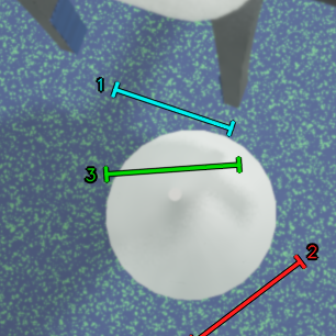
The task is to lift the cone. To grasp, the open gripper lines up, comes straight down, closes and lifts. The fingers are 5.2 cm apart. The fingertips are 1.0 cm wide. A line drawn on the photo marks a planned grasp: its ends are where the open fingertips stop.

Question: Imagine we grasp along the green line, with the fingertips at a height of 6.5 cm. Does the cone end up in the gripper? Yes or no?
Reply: No
